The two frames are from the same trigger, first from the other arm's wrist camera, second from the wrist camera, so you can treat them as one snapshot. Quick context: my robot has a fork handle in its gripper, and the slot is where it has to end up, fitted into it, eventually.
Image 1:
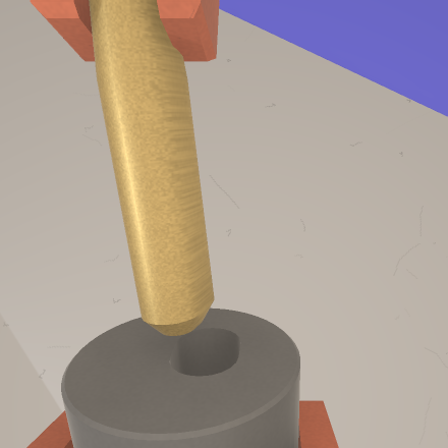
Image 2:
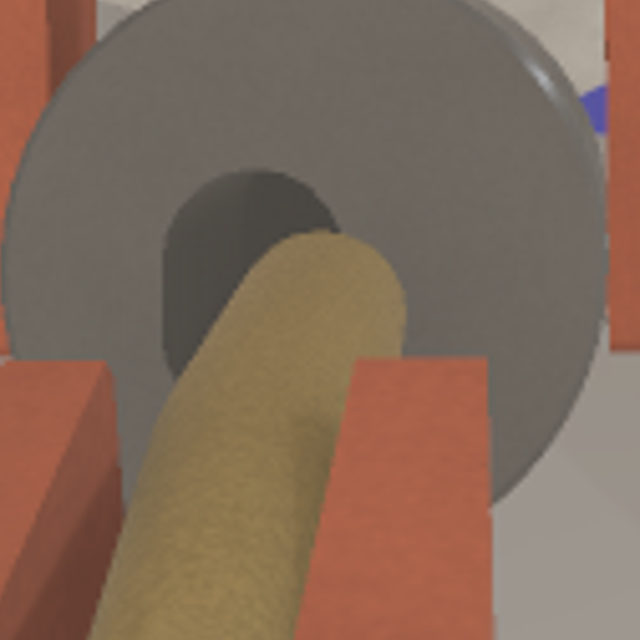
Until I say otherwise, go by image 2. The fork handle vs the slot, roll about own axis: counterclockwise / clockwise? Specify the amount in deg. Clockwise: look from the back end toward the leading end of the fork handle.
Clockwise, 18°
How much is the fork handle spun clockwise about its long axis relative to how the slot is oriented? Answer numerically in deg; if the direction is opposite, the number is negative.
+18
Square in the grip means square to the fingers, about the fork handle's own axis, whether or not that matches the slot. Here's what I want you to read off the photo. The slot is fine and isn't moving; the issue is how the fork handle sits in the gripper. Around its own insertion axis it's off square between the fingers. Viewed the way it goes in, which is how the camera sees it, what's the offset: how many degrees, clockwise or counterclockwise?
18 degrees clockwise
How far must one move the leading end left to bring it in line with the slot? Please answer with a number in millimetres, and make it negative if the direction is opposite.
+5.1
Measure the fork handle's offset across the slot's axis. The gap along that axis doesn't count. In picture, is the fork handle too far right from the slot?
Yes
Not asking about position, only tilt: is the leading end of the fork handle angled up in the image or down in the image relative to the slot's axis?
Up
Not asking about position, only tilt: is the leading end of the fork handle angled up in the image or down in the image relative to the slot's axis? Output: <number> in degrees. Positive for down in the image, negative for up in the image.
-2
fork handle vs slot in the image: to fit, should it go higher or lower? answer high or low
high
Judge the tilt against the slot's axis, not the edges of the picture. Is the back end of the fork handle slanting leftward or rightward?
It slants rightward.
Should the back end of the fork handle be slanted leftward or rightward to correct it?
It should be slanted leftward.
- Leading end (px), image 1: (182,324)
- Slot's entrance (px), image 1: (206,349)
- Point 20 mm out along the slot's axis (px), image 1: (199,255)
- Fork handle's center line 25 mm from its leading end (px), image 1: (163,201)
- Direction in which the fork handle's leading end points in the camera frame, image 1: [0.06, 0.94, 0.35]
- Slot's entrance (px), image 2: (252,296)
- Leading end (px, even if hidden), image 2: (314,341)
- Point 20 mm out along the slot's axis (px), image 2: (202,336)
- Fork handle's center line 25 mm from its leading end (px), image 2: (284,420)
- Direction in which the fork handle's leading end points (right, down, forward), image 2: [-0.06, 0.06, 1.00]
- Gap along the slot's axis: 4.3 mm
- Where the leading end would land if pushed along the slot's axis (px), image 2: (321,332)
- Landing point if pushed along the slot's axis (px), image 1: (183,343)
